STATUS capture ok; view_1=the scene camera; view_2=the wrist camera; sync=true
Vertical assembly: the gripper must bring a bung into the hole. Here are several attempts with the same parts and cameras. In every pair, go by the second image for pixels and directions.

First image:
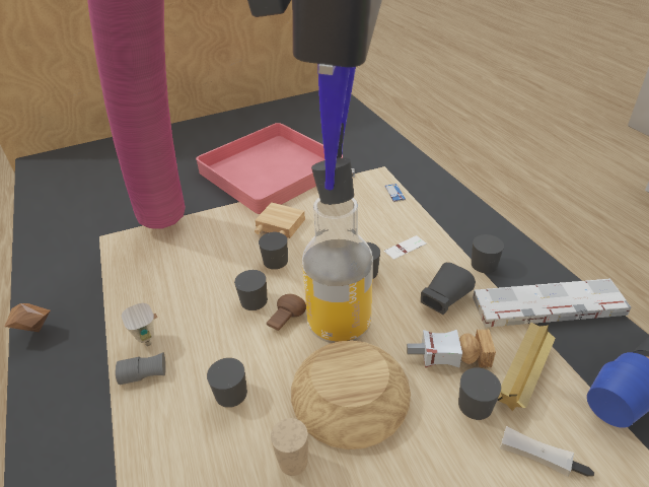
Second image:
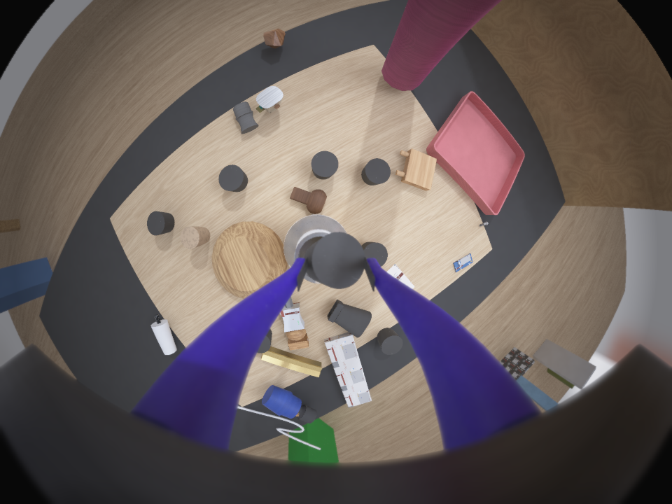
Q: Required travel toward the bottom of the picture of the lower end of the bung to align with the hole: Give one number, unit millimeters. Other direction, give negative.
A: -1.5
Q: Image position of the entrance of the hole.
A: (320, 258)
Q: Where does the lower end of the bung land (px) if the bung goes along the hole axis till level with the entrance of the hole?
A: (323, 260)

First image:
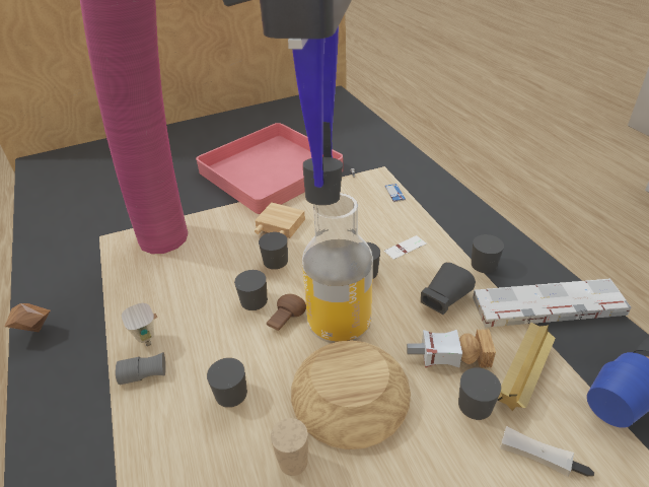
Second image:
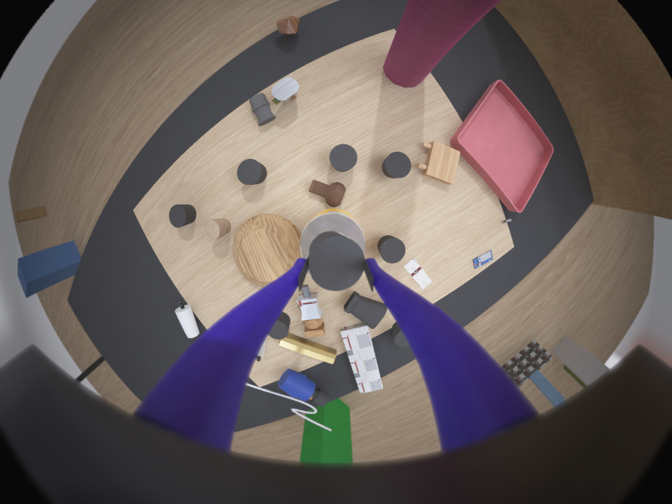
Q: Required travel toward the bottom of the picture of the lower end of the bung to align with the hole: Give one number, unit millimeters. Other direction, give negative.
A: 10.8
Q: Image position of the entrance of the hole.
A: (331, 263)
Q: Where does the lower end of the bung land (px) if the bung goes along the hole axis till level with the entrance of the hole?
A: (330, 249)

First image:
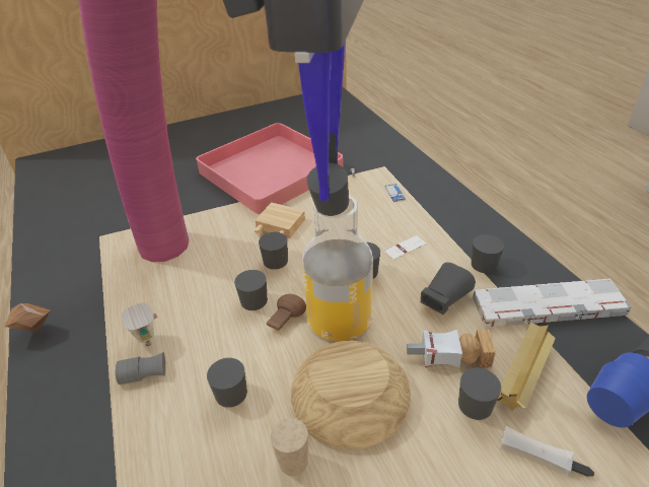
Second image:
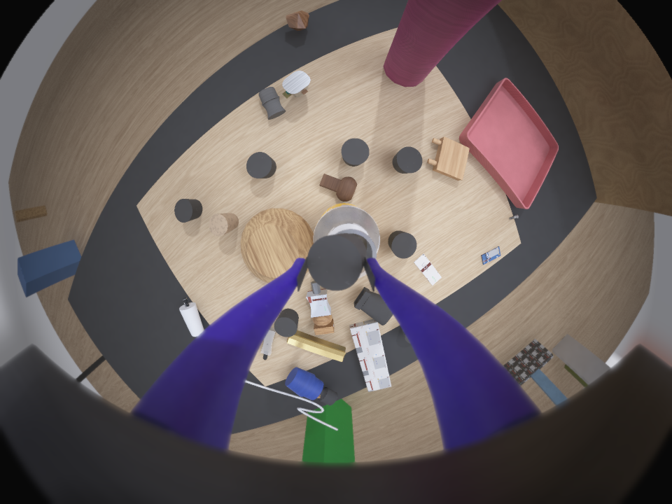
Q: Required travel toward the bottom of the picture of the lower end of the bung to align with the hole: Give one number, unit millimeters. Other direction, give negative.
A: 2.3
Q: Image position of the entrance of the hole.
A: (350, 255)
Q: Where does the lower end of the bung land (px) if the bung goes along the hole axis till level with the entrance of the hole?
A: (345, 252)

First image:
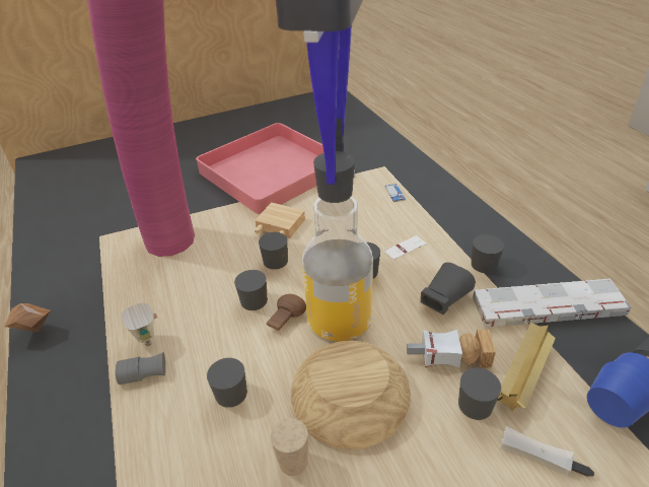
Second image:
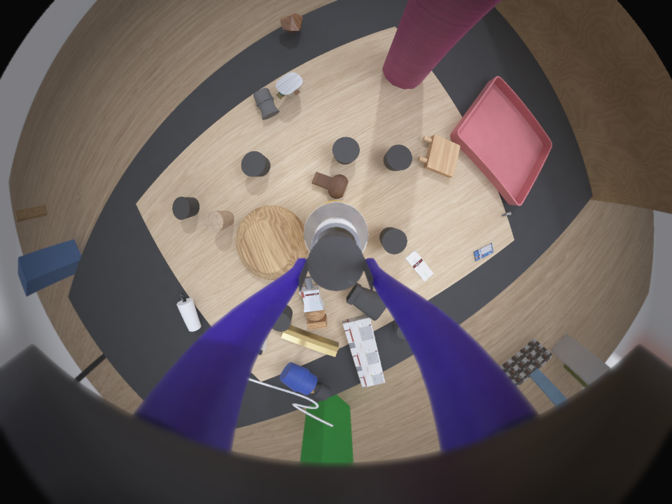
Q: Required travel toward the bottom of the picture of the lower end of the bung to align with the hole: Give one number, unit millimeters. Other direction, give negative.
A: 0.0
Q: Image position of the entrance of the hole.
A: (336, 248)
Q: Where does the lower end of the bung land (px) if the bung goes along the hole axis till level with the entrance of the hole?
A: (336, 248)

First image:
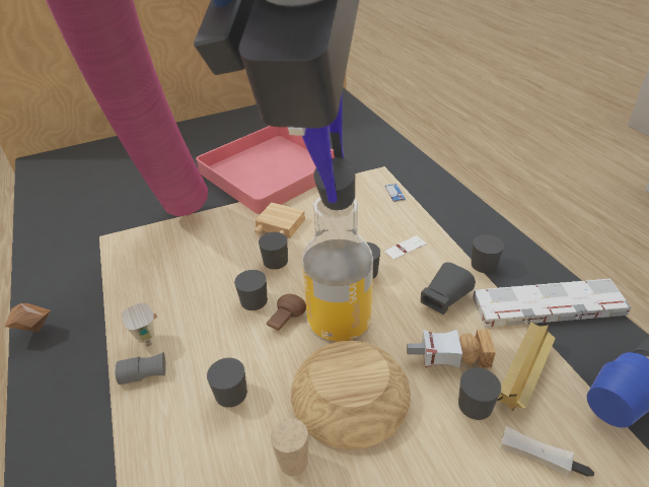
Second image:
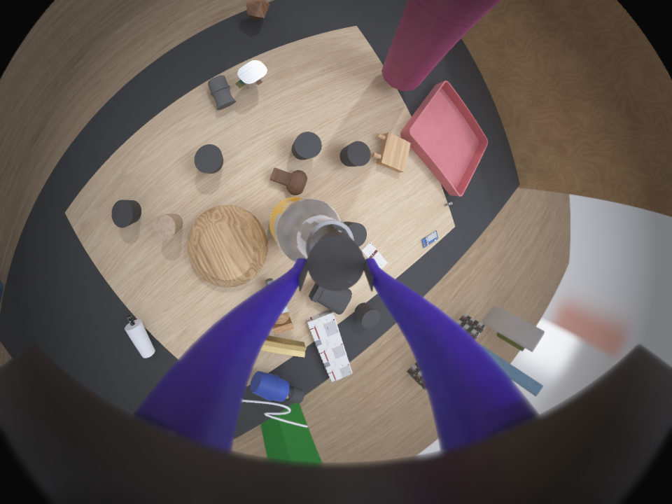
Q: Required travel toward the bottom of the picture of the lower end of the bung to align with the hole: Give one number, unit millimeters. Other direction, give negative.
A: -2.4
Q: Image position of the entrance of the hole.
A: (330, 245)
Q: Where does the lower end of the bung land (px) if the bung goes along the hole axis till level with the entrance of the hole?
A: (331, 248)

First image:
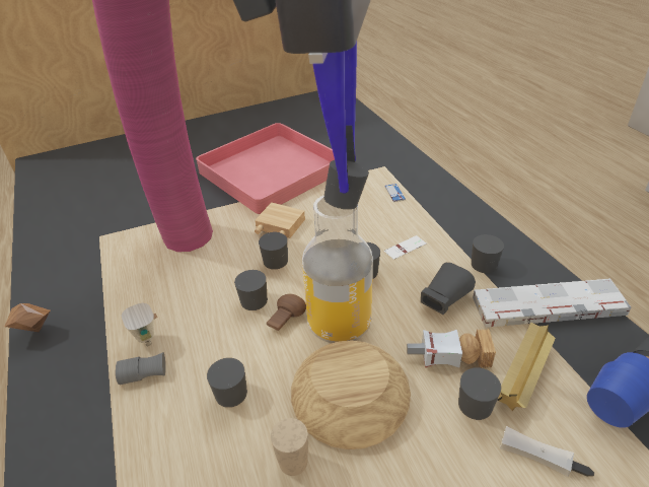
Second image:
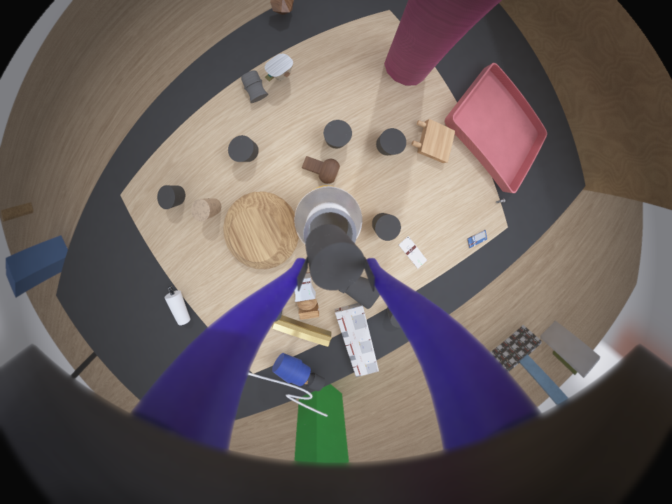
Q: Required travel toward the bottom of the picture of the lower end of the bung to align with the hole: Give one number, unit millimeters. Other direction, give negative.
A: -4.9
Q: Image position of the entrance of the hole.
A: (330, 234)
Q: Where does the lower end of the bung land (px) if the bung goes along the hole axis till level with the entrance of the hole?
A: (326, 241)
